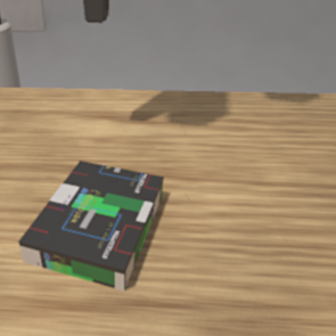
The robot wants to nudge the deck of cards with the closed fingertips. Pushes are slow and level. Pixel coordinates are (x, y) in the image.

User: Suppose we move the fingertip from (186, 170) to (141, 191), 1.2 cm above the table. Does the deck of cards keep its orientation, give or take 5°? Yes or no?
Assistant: Yes

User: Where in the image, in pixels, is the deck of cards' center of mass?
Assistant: (98, 216)

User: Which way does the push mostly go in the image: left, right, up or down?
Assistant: left
